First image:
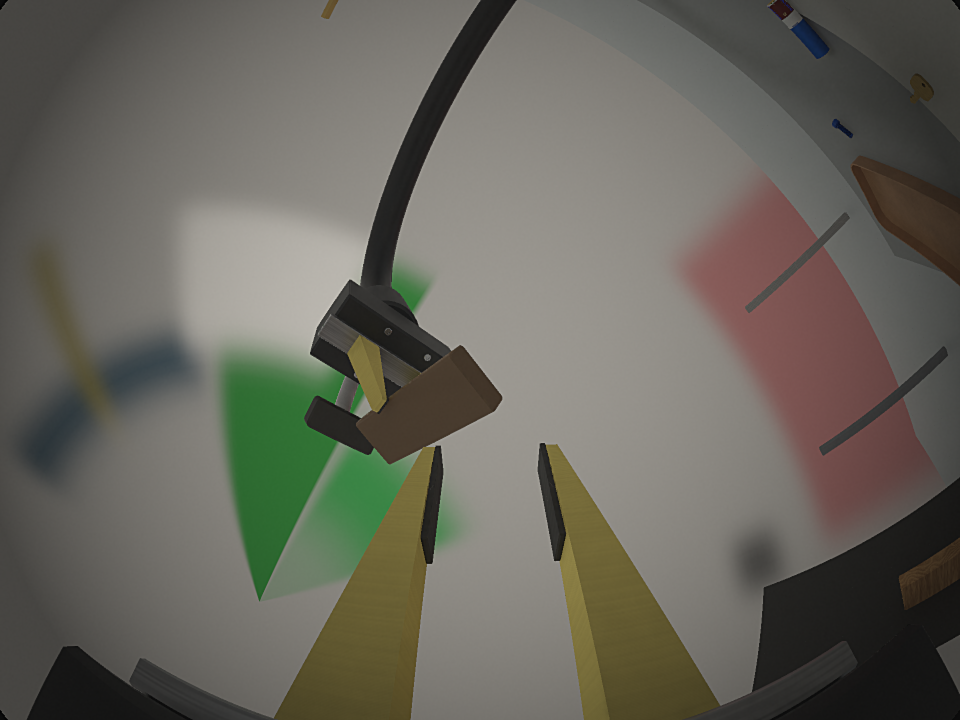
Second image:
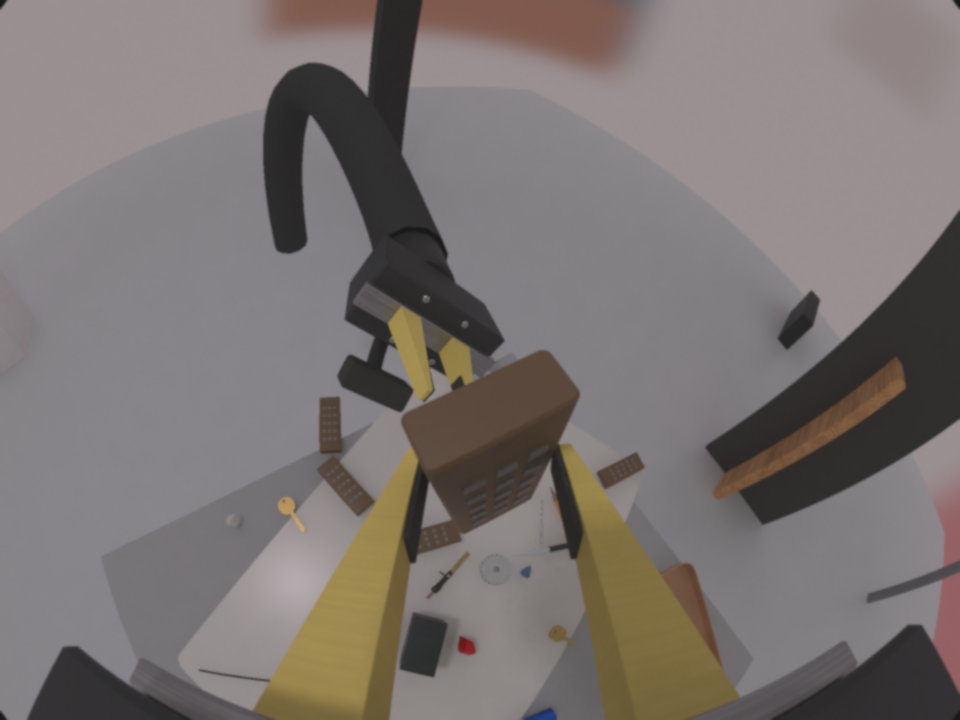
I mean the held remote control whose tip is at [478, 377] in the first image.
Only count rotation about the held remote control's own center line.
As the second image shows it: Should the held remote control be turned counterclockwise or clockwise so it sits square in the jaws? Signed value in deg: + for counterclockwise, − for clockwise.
-27

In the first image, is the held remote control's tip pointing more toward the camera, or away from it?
toward

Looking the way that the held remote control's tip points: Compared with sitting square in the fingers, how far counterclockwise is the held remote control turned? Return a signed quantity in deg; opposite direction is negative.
27
